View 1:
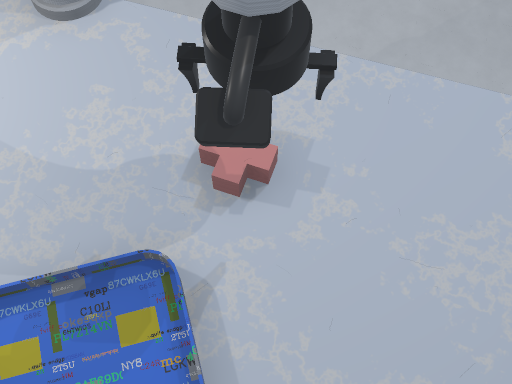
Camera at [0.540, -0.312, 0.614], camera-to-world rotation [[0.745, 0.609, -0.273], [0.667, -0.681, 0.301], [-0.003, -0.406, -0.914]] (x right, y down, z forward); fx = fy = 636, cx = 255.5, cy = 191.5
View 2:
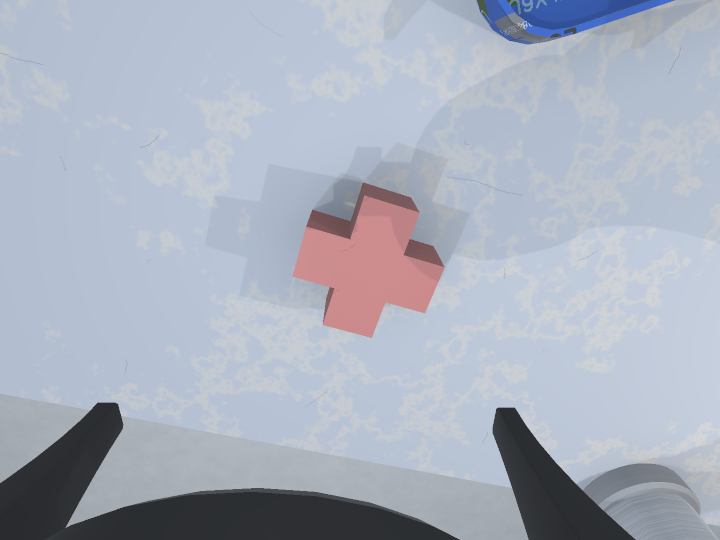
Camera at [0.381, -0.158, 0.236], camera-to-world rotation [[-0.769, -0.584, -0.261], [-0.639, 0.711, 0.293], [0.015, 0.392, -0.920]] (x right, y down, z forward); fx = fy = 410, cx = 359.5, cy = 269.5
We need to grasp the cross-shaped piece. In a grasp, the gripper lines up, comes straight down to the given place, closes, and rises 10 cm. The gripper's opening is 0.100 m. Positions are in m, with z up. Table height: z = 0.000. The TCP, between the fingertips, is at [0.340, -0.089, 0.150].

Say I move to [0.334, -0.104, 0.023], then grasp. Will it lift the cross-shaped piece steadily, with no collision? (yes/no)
yes

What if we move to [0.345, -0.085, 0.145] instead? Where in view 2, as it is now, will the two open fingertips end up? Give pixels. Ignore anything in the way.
[105, 399] and [462, 404]

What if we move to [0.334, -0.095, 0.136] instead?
[172, 377] and [506, 381]

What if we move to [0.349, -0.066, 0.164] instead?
[15, 493] and [421, 496]

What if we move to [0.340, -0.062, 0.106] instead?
[148, 373] and [407, 377]

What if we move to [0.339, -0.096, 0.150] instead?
[137, 399] and [517, 404]

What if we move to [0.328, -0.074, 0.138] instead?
[152, 434] and [471, 438]

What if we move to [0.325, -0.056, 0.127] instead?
[150, 446] and [434, 448]
